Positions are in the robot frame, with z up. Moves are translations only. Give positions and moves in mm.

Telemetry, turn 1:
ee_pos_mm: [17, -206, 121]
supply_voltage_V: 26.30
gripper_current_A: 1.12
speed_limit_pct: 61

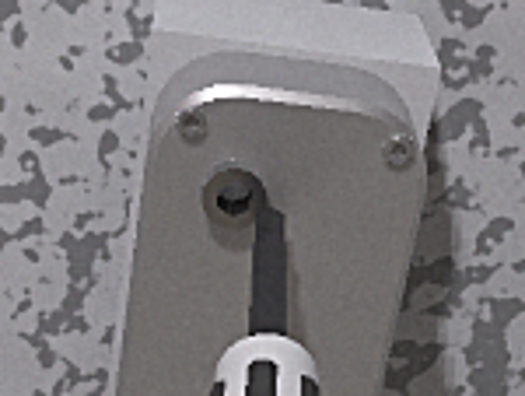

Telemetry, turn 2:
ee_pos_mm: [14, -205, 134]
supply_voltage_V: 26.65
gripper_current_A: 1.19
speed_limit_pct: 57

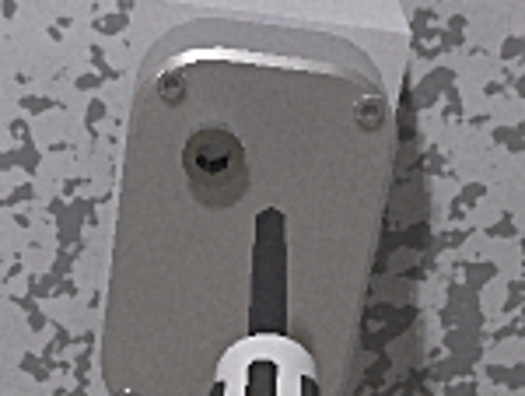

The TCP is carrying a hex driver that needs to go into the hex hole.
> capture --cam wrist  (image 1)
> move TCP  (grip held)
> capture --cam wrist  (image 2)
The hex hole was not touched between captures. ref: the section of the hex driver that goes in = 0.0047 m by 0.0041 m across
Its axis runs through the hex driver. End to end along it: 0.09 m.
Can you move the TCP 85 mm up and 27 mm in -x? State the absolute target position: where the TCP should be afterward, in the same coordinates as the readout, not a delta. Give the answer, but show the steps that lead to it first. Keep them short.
Now at [14, -205, 134]
Move by [-27, 0, 85]
x: 14 - 27 = -13
y: -205 + 0 = -205
z: 134 + 85 = 219
Answer: [-13, -205, 219]

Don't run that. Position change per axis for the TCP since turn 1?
[-3, 1, 13]
